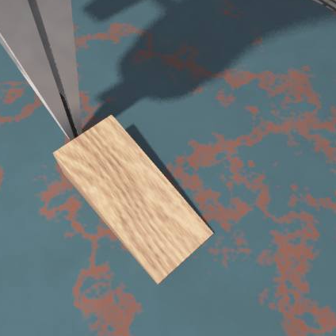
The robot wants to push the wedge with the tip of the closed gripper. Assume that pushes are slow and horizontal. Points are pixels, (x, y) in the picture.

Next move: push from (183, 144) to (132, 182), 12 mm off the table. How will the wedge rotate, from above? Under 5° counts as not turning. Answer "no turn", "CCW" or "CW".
CW
